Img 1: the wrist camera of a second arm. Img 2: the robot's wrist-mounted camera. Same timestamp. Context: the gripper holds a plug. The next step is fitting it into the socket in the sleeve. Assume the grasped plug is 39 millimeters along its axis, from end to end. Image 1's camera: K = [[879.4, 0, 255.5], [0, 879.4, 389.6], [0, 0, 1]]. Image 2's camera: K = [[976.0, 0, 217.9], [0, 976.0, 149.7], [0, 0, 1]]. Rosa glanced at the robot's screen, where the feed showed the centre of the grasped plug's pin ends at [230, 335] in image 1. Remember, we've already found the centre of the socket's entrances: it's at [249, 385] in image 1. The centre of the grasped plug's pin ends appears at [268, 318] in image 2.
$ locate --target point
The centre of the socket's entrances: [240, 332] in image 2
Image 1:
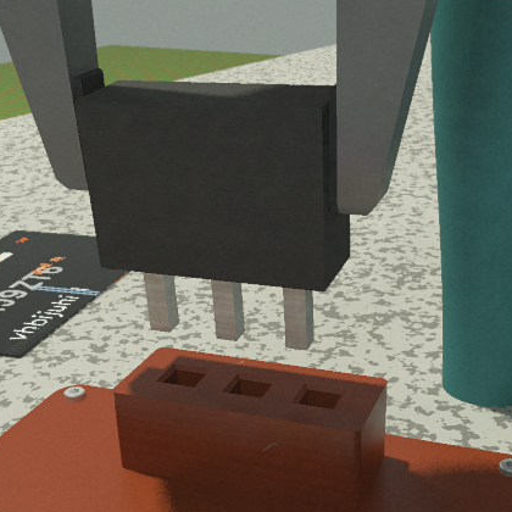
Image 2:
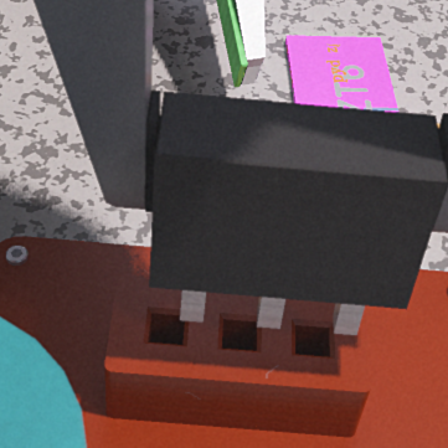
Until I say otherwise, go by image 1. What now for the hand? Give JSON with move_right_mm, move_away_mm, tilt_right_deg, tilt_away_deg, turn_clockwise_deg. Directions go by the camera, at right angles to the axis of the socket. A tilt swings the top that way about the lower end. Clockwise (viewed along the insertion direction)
{"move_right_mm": 2.8, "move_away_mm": -3.5, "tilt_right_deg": 2, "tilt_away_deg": 3, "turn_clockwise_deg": 0}
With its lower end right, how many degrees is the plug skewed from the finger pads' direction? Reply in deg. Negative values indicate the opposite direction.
+1
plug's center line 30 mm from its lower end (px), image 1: [215, 153]
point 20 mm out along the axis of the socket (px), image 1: [245, 270]
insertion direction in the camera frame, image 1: [0.03, 0.88, 0.47]
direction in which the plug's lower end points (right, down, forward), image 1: [0.06, 0.85, 0.52]
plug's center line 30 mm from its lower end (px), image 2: [292, 181]
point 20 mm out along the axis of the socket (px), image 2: [251, 257]
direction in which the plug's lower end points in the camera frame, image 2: [-0.08, 0.74, 0.67]
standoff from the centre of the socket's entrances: 7.6 mm
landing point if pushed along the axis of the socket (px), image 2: [263, 345]
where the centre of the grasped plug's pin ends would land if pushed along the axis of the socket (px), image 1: [232, 376]
